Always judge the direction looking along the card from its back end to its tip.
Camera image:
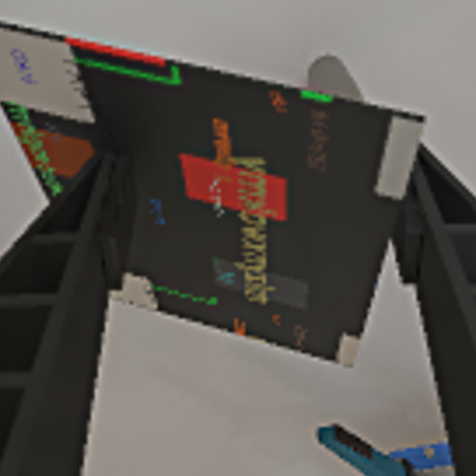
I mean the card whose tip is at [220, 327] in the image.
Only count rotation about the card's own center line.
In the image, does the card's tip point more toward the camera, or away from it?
Away

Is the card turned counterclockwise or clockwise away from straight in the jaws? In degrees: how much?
Clockwise, 18°
